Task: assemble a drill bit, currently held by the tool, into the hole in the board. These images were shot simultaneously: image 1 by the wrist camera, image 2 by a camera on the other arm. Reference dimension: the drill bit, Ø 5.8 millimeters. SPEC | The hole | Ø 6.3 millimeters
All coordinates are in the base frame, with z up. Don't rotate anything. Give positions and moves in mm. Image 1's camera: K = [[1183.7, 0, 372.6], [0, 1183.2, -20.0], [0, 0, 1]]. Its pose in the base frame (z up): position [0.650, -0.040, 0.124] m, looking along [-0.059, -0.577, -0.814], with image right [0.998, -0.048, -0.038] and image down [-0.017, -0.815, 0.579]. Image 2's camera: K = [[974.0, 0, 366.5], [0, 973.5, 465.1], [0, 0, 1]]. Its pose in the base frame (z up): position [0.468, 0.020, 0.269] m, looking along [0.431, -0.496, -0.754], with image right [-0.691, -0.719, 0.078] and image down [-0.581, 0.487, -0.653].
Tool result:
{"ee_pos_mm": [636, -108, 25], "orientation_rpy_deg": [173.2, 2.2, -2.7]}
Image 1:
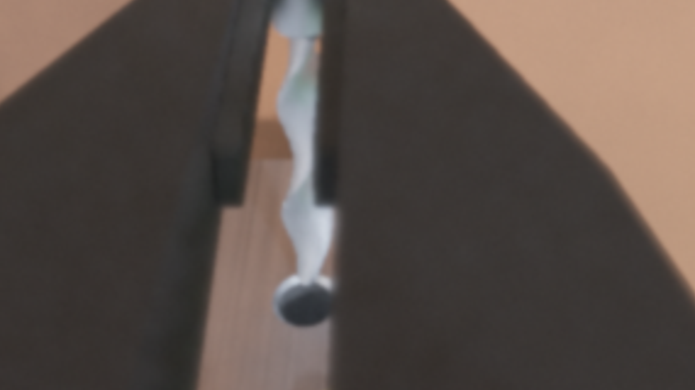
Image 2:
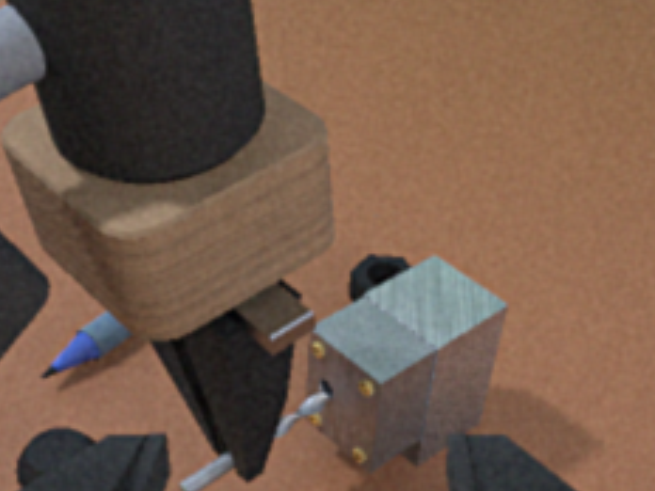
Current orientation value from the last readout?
[173.2, 2.2, -2.7]
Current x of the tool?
636
